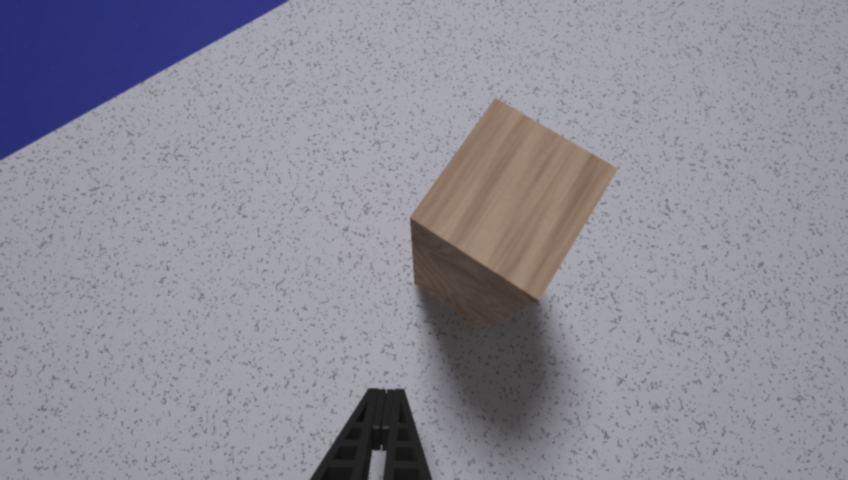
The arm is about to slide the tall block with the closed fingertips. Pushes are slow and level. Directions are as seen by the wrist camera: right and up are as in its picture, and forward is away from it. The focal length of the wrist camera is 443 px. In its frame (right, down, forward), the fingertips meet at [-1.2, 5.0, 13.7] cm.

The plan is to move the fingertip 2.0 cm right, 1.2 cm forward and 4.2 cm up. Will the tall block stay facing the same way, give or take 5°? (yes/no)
no

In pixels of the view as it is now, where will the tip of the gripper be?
[449, 261]

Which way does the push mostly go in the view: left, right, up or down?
up

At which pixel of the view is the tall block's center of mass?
[487, 242]

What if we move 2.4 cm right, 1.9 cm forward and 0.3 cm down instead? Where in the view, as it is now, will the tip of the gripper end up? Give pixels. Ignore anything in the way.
[459, 387]
